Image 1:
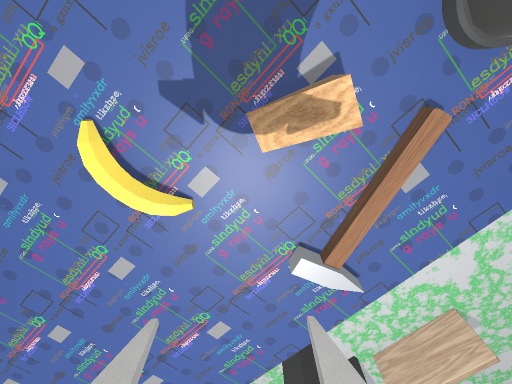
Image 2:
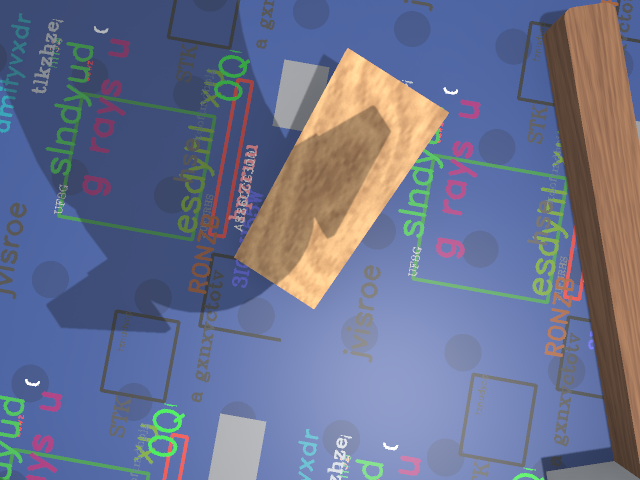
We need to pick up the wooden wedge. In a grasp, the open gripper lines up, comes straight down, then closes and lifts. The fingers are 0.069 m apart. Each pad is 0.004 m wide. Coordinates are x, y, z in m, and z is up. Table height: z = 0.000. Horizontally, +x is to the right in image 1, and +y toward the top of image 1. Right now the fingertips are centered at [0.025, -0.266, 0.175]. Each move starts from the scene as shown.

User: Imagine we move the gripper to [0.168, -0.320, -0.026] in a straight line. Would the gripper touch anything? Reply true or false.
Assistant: true

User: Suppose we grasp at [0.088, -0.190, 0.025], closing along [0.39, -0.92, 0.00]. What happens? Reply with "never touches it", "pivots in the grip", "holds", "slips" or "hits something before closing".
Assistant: holds

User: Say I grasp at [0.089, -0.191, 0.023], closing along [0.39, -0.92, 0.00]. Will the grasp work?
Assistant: Yes
